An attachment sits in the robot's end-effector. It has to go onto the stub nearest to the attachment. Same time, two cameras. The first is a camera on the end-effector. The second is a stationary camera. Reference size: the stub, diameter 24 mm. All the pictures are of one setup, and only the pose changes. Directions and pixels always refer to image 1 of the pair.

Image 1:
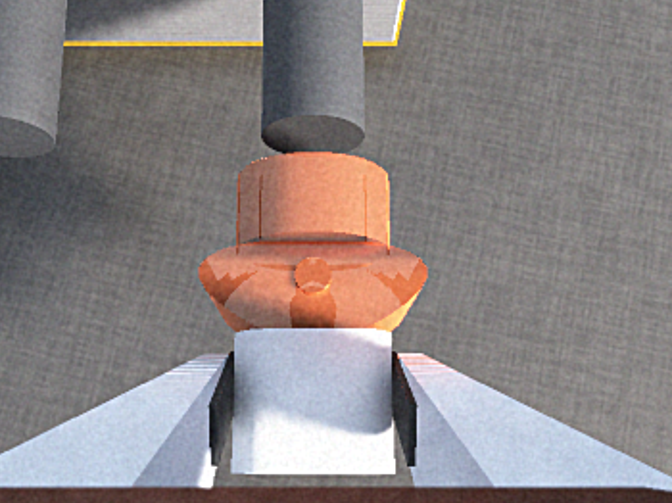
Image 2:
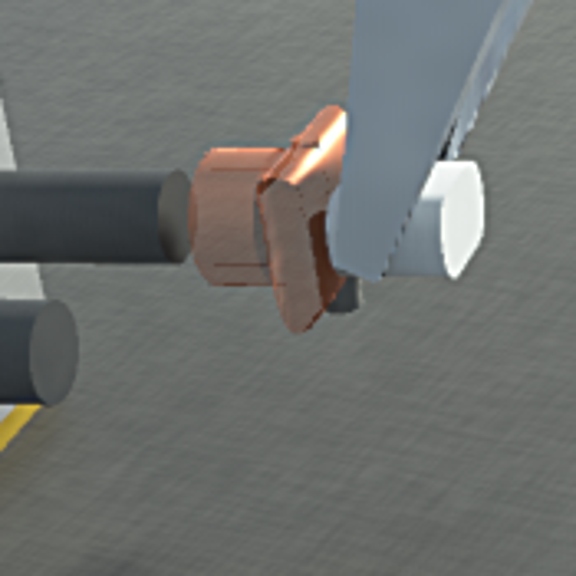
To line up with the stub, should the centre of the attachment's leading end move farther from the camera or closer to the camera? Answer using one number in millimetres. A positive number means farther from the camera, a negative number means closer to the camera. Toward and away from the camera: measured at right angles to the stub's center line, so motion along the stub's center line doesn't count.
0

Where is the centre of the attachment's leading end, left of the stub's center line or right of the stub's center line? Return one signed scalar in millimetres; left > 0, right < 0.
0

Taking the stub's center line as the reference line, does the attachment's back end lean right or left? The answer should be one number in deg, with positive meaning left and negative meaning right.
0

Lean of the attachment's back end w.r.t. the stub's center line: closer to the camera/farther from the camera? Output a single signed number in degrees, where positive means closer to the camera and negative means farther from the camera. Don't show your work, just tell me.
0

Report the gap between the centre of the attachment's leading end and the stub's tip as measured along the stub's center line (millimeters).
11

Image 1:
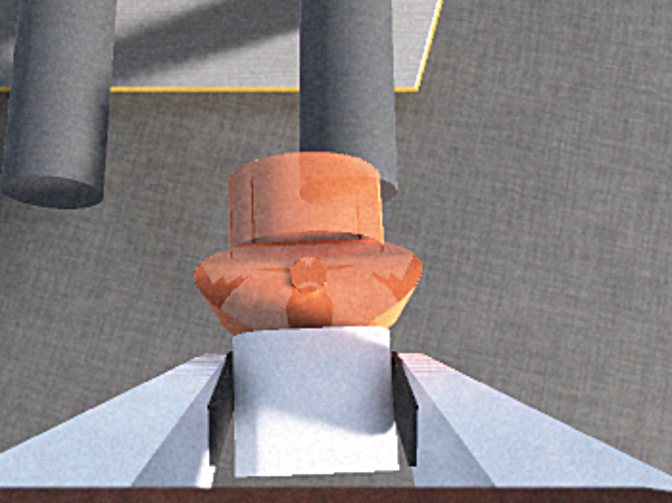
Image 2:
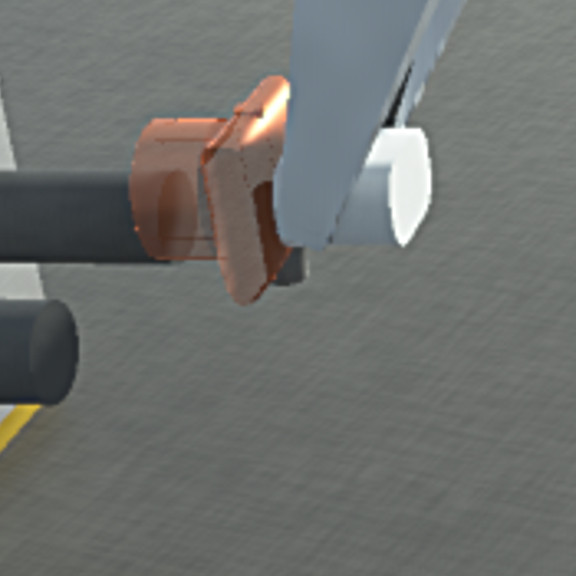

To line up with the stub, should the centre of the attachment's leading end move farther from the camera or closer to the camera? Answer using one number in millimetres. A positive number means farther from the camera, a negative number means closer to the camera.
13

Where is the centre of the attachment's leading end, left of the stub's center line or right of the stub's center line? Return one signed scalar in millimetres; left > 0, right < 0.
10

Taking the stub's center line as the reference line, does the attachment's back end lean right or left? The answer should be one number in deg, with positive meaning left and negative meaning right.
-3

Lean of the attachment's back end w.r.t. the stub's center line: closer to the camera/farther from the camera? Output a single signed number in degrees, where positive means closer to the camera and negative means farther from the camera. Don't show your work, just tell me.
0

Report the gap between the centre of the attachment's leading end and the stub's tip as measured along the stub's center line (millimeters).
2
